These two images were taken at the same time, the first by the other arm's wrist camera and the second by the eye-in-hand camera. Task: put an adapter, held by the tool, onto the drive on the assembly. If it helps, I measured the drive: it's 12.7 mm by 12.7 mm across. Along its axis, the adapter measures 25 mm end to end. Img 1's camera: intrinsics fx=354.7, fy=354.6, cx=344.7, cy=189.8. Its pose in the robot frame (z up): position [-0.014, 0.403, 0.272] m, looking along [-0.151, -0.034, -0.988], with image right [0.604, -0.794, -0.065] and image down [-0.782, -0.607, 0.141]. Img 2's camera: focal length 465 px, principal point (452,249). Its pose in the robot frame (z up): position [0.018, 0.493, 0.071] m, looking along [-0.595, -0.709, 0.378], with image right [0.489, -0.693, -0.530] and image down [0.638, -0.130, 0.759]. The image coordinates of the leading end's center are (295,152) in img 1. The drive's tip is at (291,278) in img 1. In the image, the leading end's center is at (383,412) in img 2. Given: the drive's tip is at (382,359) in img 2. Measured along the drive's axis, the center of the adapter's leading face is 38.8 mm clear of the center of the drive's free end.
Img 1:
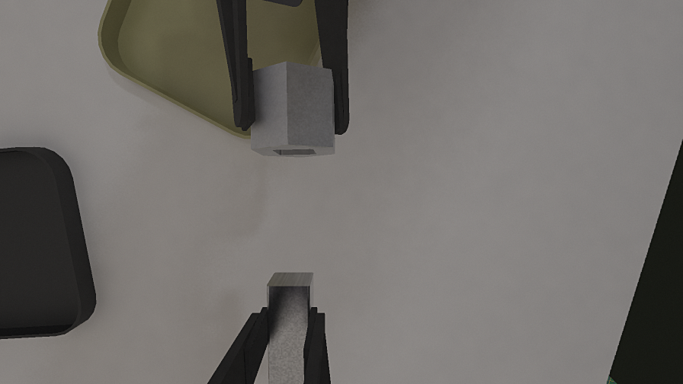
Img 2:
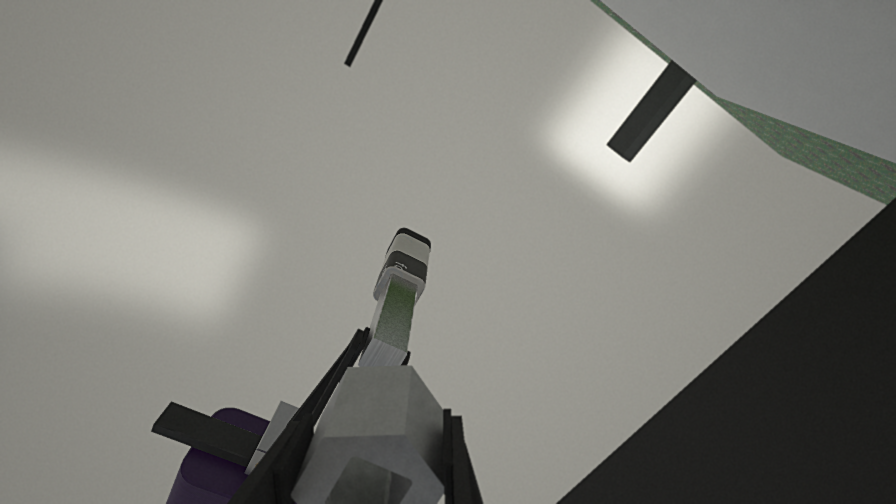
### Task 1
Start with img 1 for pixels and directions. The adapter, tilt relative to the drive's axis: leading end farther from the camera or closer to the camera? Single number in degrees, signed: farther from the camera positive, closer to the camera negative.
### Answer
-7
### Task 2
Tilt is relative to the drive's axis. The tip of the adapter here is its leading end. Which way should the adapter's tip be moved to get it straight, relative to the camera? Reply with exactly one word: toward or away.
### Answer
away
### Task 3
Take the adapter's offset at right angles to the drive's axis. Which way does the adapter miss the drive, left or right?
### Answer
right
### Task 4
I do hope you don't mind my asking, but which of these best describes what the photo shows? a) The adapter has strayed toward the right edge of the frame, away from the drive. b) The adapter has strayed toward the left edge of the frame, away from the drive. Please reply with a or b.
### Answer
a
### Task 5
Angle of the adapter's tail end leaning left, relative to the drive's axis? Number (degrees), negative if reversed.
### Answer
0
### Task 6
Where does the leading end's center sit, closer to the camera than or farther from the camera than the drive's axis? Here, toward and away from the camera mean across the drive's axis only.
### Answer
farther
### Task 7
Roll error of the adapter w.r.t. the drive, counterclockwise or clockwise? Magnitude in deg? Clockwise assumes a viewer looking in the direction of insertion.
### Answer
clockwise, 1°
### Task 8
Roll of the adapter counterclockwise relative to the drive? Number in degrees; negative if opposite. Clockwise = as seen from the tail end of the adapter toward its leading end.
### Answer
-1
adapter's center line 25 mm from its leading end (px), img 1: (294,78)
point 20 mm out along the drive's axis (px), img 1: (290,214)
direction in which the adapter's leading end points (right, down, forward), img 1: [0.02, 1.00, -0.03]
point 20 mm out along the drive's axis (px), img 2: (372,400)
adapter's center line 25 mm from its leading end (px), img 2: (368,492)
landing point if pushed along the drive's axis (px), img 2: (400,327)
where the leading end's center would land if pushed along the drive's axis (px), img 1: (297,265)
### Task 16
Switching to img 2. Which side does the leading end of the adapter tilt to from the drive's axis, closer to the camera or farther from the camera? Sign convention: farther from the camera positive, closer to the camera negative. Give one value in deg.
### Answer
7
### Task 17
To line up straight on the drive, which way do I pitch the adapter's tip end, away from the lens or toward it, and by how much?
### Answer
Toward the lens, 7°
